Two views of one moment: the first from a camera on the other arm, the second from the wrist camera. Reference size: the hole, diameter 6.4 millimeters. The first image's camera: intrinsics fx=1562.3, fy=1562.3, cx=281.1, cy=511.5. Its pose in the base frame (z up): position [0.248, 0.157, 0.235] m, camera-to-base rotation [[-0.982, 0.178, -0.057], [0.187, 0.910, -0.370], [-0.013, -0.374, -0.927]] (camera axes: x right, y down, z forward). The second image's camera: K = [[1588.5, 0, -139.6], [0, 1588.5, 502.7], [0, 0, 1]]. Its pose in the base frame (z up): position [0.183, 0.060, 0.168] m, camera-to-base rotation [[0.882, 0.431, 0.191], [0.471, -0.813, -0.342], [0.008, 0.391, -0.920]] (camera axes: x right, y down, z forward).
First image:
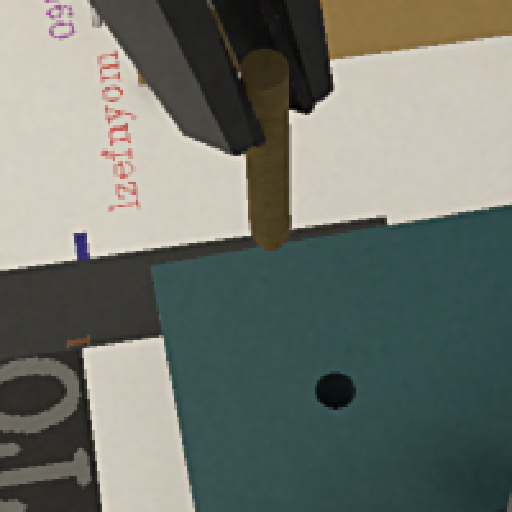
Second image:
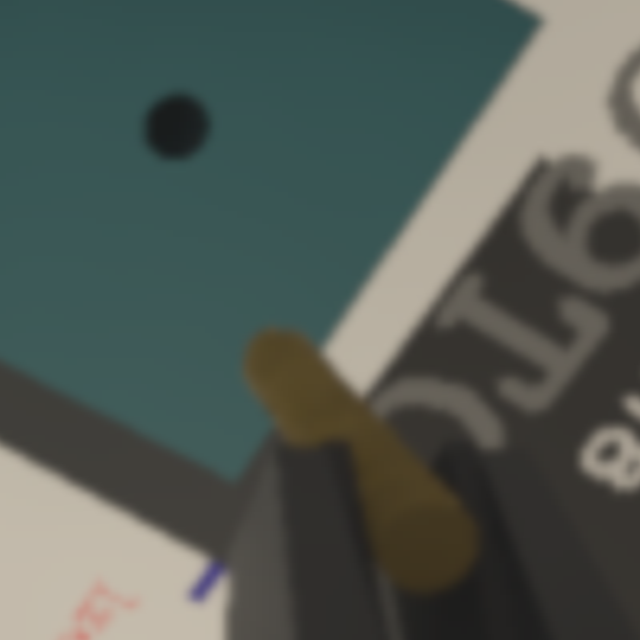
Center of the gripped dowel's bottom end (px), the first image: [270, 239]
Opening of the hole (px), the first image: [335, 390]
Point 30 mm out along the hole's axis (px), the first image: [339, 293]
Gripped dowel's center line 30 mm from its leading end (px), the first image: [265, 107]
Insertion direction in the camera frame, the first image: [0.01, 0.37, 0.93]
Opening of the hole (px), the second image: [176, 127]
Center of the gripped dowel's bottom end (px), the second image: [269, 350]
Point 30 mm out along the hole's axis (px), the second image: [251, 195]
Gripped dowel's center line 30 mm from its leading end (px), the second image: [388, 498]
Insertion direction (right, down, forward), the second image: [-0.01, -0.39, 0.92]
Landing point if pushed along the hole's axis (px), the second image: [191, 253]
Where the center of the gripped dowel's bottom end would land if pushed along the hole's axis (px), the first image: [274, 345]

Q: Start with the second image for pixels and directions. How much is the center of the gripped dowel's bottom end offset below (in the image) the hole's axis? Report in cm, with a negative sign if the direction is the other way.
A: 1.21

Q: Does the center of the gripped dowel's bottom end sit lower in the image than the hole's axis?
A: Yes

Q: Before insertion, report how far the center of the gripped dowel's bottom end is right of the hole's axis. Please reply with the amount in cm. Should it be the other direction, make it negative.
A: 0.24

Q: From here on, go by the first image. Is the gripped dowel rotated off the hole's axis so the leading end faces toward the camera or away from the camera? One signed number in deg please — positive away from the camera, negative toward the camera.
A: 0
